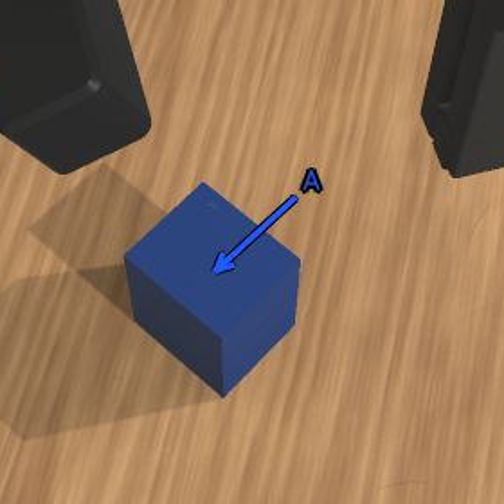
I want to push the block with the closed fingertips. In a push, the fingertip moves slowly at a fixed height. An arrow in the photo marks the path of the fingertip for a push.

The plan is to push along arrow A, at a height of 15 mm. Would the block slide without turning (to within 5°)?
No.
